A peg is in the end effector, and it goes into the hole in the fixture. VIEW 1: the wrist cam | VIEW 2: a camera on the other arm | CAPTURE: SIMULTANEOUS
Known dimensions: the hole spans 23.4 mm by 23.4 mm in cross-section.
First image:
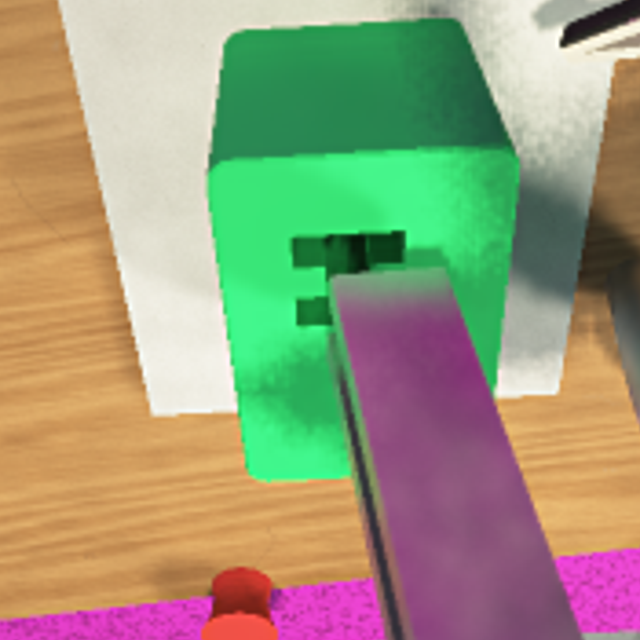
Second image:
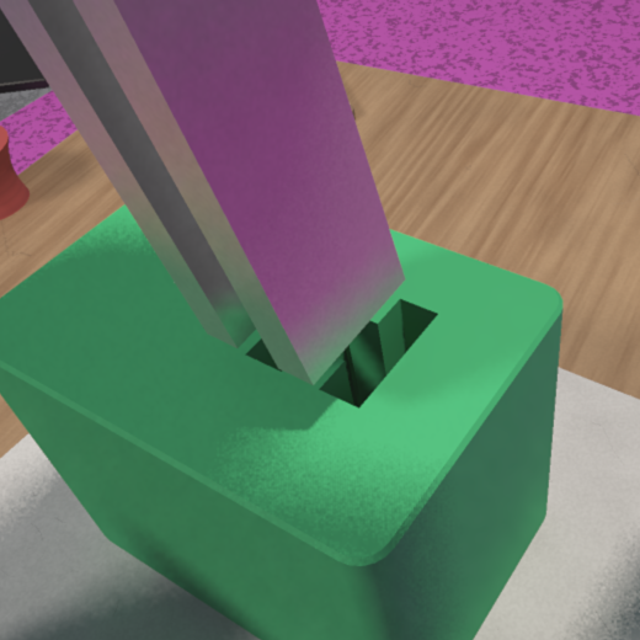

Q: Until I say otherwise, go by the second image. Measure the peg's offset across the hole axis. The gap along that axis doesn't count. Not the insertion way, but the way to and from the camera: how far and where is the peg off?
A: 4 mm too close to the camera
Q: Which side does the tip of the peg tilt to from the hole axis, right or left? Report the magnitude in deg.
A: 8 deg right
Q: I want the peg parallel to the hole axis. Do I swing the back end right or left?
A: right
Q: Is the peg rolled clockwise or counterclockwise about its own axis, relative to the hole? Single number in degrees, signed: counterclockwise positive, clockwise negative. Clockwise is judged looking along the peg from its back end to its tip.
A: -3
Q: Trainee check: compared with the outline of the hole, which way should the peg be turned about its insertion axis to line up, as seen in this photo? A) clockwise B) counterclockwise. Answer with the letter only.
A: B
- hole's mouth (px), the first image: [349, 280]
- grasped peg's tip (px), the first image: [383, 314]
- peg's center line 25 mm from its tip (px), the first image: [409, 406]
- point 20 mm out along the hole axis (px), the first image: [354, 340]
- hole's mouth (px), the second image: [342, 333]
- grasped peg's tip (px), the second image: [305, 306]
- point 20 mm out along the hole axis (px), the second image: [323, 241]
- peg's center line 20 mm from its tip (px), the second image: [258, 206]
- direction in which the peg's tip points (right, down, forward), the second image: [0.21, 0.62, 0.76]
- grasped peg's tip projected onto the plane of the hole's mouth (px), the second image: [318, 357]
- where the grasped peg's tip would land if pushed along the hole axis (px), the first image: [378, 280]
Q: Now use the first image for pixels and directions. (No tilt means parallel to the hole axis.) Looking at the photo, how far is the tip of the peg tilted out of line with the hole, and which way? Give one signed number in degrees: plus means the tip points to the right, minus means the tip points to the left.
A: -6°
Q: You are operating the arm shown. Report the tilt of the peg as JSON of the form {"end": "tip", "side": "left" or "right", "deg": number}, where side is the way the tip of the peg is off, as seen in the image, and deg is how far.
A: {"end": "tip", "side": "left", "deg": 6}
